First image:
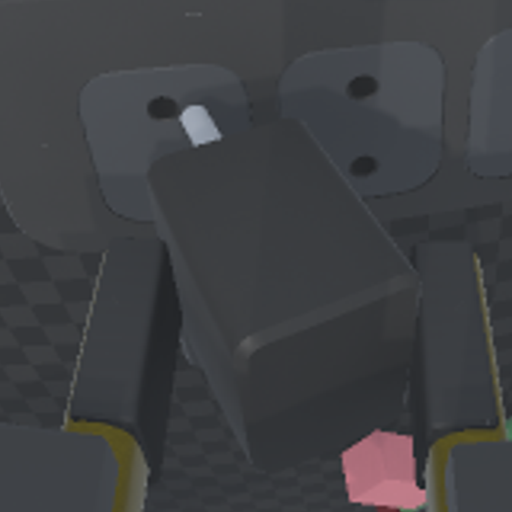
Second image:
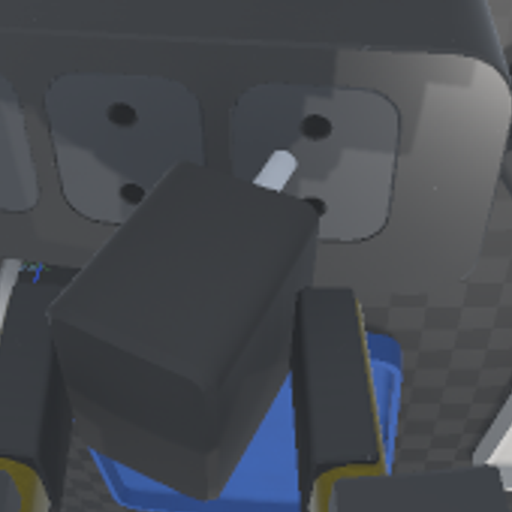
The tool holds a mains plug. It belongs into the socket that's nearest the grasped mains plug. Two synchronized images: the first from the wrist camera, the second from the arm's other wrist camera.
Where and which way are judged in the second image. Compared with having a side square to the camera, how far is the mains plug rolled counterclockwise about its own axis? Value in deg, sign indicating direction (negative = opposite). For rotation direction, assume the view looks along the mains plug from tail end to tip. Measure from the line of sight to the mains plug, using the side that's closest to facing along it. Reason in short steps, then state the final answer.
Across its tip, its midline runs from (271, 196) to (293, 203)
Square to the camera, that would run from (272, 193) to (292, 206)
So it's rolled about 21° counterclockwise
So: +21
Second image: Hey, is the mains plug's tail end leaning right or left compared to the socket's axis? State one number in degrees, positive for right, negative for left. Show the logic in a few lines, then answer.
Tip at (282, 200)
50 mm back along its center line: (133, 419)
If it were straight, that would be at (249, 451)
The difference has a component of 120.3 px left
At about 7.5 px/mm, that's 120.3 / 7.5 = 16.0 mm
Its tail end leans asin(16.0 / 50) = 19° that way, so its tip points right
So: -19
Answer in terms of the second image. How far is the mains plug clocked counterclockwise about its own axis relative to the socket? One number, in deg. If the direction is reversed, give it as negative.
-2
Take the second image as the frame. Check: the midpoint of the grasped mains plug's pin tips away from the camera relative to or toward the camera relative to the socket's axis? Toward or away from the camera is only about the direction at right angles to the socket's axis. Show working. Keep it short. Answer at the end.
The second image: tip at (282, 200), socket at (313, 169)
The first image: tip at (198, 156), socket at (171, 150)
Let g be the gap along the axis, d the offset away from the second image's camera, and s the offset to the right in the second image
s ≈ -4.9 mm
In the second image it looks 5.7 mm out along the axis: 0.65 g + 0.76 d + 0.02 s = 5.7
In the first image it looks 1.0 mm out along the axis: 0.68 g - 0.73 d + 0.08 s = 1.0
Solving: g = 5.3 mm, d = 3.1 mm
So: Away
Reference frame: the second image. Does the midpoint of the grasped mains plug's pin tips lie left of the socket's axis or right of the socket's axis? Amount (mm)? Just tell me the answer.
4.9 mm left
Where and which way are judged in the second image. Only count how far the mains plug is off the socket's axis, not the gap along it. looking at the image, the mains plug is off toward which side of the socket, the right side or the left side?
the left side
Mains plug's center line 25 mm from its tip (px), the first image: (256, 260)
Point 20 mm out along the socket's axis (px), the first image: (171, 235)
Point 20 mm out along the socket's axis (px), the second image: (307, 250)
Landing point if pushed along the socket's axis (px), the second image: (285, 179)
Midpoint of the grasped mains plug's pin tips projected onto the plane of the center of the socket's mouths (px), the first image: (197, 135)
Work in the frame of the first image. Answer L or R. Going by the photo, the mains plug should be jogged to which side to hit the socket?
L
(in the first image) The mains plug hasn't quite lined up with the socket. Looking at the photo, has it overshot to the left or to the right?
It has overshot to the right.
